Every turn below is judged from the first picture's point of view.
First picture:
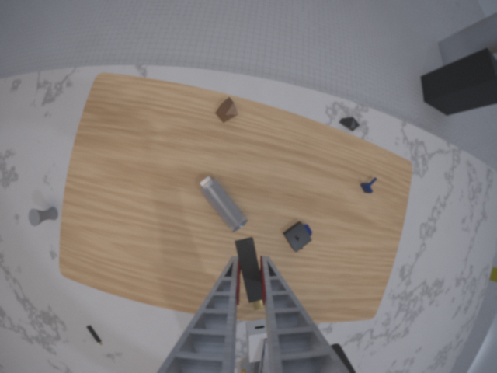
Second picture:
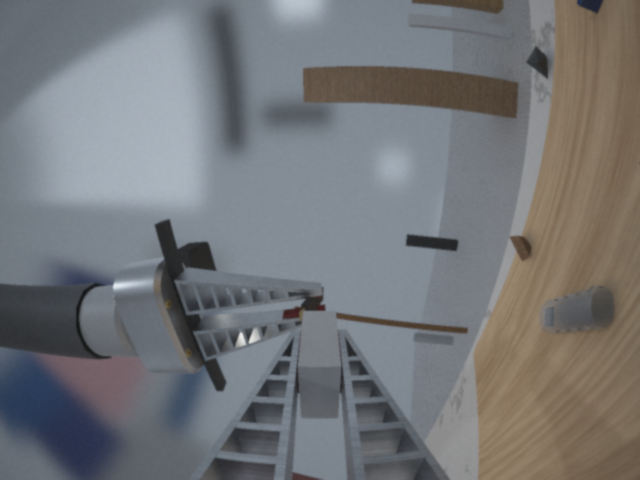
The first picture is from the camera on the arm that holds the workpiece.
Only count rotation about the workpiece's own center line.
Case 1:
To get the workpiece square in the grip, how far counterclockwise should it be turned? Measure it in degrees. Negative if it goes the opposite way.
-9
